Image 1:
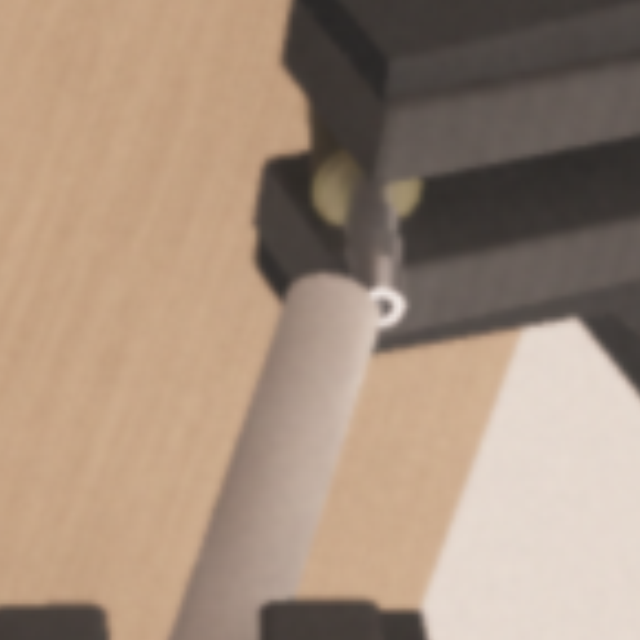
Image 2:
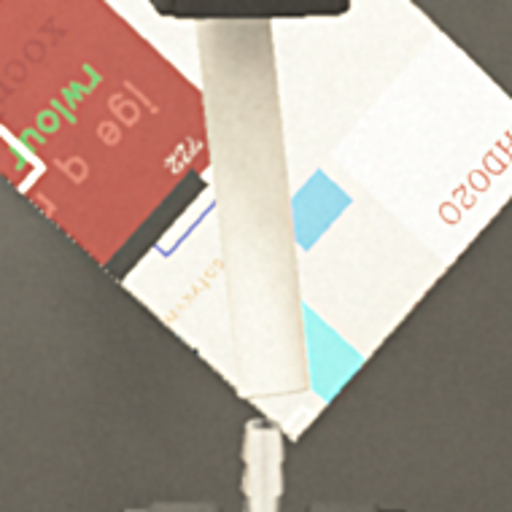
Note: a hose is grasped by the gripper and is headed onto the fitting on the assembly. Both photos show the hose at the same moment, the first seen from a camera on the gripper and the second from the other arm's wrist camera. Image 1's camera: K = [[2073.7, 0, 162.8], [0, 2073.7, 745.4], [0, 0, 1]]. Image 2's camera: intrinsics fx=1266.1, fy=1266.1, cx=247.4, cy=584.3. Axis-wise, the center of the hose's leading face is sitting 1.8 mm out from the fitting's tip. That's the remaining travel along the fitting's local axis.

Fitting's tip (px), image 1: (379, 307)
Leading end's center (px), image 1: (333, 308)
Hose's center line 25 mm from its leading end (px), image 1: (245, 575)
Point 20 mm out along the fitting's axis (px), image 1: (401, 504)
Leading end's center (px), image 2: (275, 393)
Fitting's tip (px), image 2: (263, 425)
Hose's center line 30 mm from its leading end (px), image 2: (237, 63)
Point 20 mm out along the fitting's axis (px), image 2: (264, 207)
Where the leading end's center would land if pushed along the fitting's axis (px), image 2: (274, 411)
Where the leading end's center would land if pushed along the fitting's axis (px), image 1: (331, 292)
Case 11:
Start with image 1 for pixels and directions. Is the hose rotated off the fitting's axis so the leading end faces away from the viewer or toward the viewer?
Toward
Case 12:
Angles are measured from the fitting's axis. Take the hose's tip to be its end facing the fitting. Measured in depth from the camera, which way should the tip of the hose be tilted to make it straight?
Away from the camera
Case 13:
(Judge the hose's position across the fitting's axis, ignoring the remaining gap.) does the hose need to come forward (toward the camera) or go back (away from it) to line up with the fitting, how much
back, 2.0 mm
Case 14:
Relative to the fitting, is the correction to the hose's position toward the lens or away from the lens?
Away from the lens
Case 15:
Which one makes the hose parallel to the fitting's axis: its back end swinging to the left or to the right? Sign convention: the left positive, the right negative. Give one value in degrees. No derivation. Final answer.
-17
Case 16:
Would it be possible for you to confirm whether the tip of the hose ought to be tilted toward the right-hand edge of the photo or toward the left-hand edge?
It ought to be tilted toward the left-hand edge.
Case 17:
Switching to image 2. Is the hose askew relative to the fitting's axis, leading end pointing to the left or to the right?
Right
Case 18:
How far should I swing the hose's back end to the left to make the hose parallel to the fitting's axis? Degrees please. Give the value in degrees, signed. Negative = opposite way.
-7
